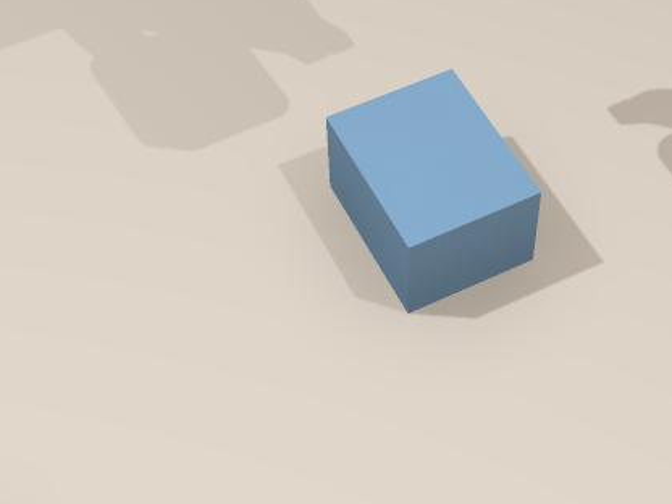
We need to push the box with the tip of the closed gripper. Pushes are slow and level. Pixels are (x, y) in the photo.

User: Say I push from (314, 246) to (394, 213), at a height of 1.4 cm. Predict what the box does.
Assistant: It slides along with almost no turn.

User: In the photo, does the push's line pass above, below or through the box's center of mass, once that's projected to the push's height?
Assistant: Through it

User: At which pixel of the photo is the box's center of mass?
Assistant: (430, 189)

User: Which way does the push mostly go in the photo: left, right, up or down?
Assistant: right
